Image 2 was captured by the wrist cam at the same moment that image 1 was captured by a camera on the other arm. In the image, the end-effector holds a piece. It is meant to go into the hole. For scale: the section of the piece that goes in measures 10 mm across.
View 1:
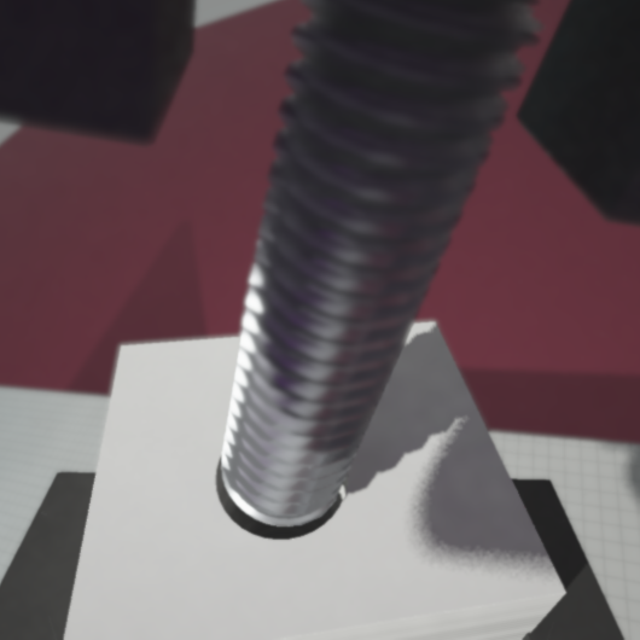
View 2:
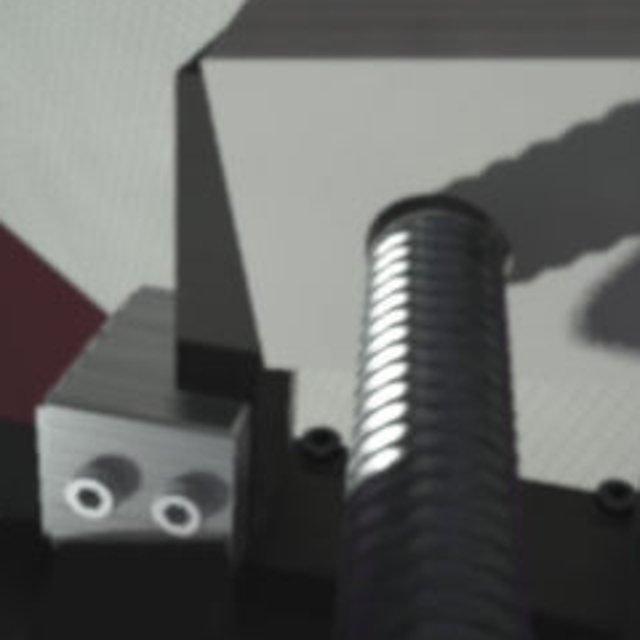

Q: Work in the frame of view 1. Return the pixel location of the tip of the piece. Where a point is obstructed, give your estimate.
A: (281, 467)

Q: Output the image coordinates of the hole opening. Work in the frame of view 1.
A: (282, 472)

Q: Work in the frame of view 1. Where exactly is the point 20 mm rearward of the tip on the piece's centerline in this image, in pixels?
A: (339, 275)

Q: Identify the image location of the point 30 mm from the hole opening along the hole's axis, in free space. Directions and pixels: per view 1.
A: (284, 110)

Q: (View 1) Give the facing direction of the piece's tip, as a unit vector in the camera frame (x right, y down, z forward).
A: [-0.20, 0.77, 0.61]

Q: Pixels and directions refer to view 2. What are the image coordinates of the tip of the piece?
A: (435, 263)

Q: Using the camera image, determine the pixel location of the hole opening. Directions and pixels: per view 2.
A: (438, 255)

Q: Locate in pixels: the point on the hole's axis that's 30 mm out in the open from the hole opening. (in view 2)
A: (337, 632)

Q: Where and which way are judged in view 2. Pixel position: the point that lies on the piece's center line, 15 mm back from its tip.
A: (434, 421)

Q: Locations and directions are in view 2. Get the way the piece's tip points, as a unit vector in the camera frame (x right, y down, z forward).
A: [-0.03, -0.49, 0.87]

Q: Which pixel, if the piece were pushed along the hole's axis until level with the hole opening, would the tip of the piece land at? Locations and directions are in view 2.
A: (437, 256)

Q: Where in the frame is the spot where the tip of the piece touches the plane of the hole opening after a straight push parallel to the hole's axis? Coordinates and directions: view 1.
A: (281, 473)

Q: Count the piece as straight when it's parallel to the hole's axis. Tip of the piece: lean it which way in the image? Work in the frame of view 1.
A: Right

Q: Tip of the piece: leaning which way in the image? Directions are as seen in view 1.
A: Left

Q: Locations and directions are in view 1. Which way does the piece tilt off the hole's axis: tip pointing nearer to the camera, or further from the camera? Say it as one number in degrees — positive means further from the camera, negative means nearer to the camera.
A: -0.2
